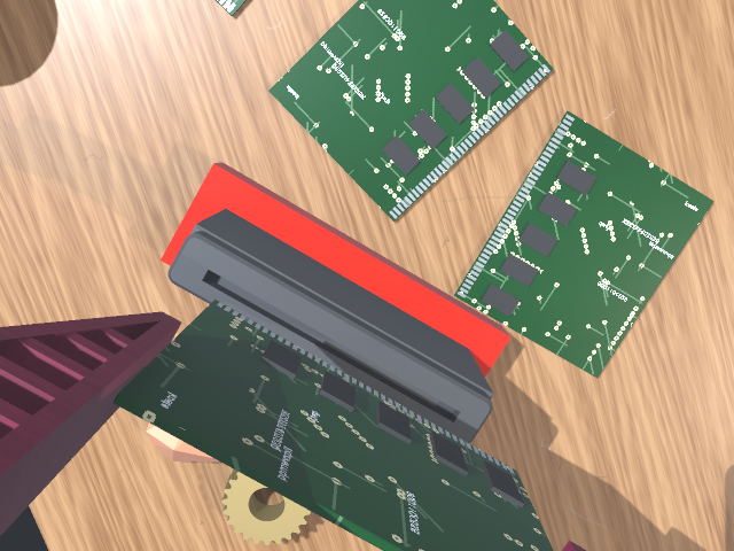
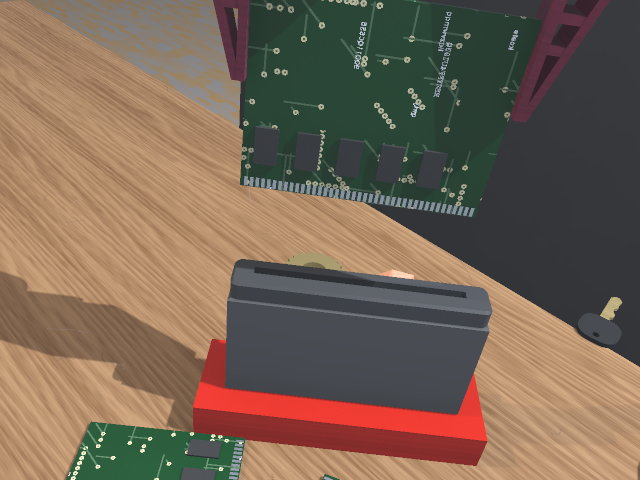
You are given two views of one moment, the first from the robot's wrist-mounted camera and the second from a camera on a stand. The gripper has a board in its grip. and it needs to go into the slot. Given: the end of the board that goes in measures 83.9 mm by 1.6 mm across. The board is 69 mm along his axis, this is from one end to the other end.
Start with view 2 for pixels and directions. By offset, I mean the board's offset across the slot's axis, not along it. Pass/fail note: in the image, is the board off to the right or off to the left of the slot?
Off to the left
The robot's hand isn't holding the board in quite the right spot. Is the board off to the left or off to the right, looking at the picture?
It's off to the left.
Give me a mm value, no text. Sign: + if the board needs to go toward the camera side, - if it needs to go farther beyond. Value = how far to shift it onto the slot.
-7
